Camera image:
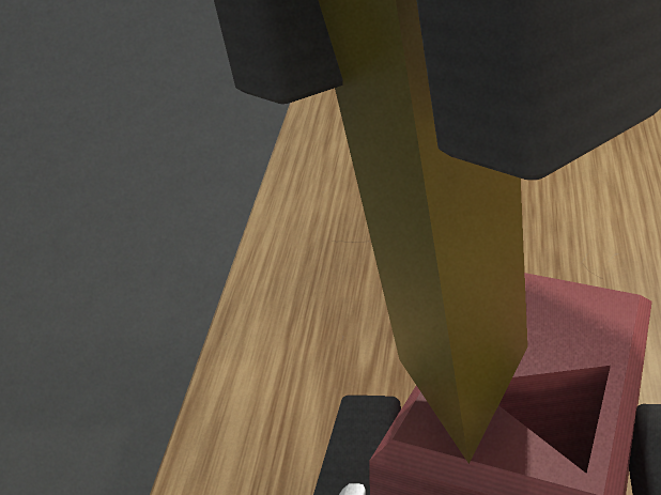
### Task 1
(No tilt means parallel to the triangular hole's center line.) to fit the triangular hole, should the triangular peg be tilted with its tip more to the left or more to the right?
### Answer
left
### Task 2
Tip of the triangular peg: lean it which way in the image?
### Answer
Left
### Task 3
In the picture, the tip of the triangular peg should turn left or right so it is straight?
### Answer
left
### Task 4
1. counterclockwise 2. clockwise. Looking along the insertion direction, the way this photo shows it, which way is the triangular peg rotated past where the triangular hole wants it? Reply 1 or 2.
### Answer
2
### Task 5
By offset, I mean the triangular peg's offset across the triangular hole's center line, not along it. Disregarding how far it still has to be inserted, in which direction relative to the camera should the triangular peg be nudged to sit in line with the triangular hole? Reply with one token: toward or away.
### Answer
away
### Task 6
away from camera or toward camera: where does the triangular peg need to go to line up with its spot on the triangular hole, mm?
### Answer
away from camera, 2 mm
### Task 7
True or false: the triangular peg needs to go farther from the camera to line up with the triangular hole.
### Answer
True
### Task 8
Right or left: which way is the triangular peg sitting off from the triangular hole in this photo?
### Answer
left
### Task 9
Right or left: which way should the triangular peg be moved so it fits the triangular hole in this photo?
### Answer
right
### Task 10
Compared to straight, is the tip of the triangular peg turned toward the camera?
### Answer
No
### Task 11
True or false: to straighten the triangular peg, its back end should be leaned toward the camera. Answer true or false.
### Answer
false
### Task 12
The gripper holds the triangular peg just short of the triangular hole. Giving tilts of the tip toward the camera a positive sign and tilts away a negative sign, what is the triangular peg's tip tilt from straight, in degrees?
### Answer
-19°
